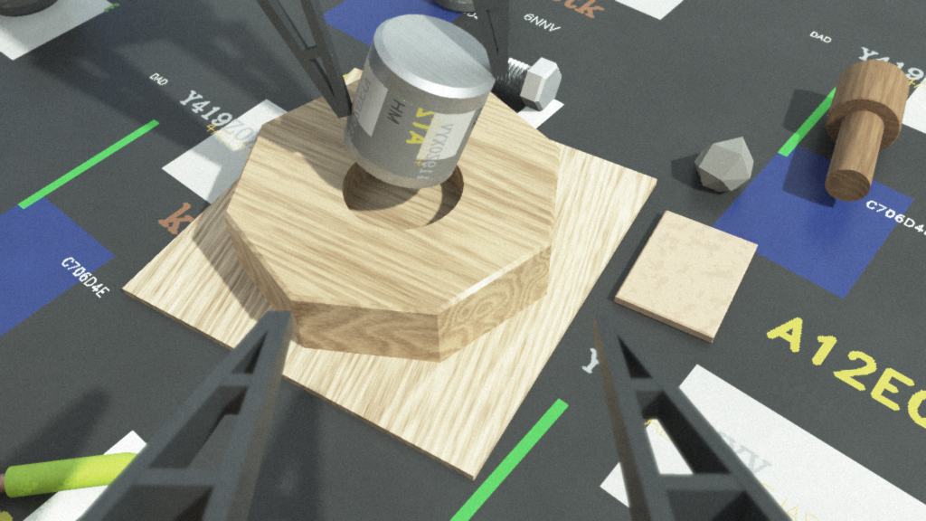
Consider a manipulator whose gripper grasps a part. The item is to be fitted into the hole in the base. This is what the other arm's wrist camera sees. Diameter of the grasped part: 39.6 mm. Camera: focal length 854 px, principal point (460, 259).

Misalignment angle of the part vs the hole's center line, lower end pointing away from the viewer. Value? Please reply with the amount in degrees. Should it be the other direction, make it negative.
0

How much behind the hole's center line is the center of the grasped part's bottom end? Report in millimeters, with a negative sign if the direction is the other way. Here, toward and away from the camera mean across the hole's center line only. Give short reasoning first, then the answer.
Lower end at (398, 150), hole at (403, 184)
Gap along the axis ≈ 10.2 mm
Pushed straight in, it lands at (401, 172)
Its miss has a component of 12.8 px away from the viewer
Scale that way ≈ 2.02 px/mm
Offset = 12.8 / 2.02 = 6.3 mm
Final answer: 6.3

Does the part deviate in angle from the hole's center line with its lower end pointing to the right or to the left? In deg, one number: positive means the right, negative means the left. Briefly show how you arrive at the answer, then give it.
Lower end at (398, 150)
30 mm back along its center line: (426, 81)
If it were straight, that would be at (391, 79)
The difference has a component of 34.0 px to the right
At about 3.18 px/mm, that's 34.0 / 3.18 = 10.7 mm
Its tail end leans asin(10.7 / 30) = 21° that way, so its lower end points to the left
Final answer: -21

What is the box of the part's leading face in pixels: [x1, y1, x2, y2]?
[347, 115, 448, 188]

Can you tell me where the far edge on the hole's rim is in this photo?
(398, 144)

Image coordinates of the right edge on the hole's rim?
(463, 179)

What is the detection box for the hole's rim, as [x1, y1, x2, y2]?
[342, 143, 463, 229]

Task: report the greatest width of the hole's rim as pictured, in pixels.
122 px

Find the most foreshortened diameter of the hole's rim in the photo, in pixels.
86 px

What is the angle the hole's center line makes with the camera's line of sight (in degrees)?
45 degrees

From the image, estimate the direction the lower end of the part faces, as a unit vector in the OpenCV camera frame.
[-0.34, 0.64, 0.69]

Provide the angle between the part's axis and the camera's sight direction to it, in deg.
51 degrees

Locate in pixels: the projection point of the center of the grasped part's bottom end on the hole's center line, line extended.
(400, 163)
